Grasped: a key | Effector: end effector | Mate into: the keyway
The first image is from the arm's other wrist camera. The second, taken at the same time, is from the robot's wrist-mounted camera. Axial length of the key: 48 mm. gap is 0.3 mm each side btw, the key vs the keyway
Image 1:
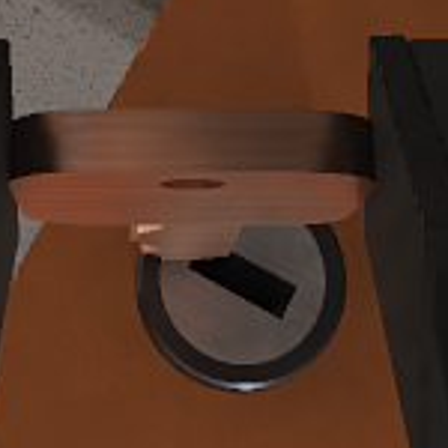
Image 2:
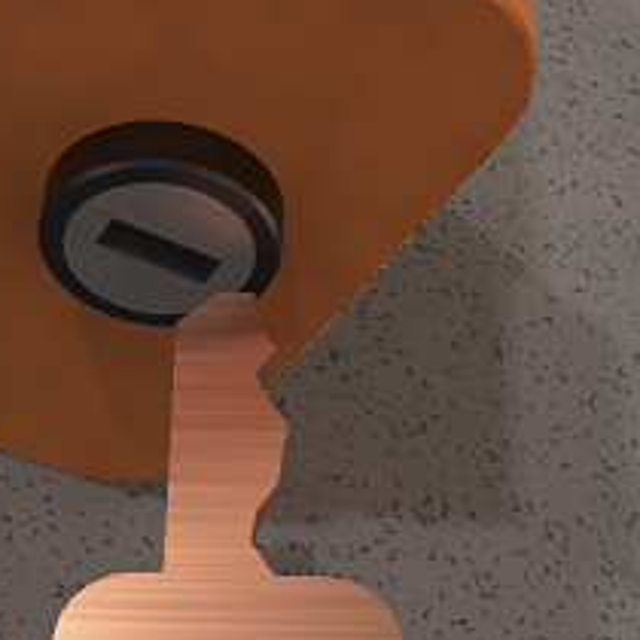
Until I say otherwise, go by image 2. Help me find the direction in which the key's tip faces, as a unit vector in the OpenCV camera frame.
[0.04, -0.82, 0.57]
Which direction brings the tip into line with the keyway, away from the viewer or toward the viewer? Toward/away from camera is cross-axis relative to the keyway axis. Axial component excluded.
toward
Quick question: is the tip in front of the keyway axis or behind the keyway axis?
behind
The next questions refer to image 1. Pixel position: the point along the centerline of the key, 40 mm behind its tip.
(190, 164)
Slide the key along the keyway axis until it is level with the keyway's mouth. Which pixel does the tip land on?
(174, 248)
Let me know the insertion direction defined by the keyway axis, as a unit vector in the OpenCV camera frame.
[-0.04, 0.39, 0.92]
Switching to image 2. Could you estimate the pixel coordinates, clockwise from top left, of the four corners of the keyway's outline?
(112, 217), (223, 261), (203, 284), (94, 242)
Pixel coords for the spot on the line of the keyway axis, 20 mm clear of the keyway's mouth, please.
(136, 465)
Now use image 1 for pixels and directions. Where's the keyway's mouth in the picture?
(242, 277)
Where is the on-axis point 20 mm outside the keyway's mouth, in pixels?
(267, 244)
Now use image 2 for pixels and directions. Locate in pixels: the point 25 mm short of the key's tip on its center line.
(229, 582)
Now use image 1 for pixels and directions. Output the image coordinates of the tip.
(176, 244)
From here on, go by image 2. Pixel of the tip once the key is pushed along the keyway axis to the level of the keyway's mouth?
(238, 276)
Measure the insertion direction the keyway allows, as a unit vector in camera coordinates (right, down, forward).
[0.07, -0.83, 0.55]
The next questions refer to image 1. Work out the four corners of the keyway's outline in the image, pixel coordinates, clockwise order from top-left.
(204, 235), (297, 286), (281, 320), (187, 268)
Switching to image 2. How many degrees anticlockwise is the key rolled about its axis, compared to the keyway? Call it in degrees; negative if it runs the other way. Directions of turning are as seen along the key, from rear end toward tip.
28
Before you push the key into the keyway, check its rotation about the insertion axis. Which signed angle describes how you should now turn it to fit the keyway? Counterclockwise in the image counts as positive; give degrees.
-28°
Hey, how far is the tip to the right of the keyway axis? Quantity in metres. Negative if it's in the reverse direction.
0.0063
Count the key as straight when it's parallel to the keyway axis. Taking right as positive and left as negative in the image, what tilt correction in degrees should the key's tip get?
2°
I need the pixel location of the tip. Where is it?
(236, 304)
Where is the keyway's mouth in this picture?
(159, 251)
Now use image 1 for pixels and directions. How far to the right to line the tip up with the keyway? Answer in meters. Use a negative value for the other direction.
0.0061
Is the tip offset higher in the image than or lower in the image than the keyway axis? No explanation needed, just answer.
higher
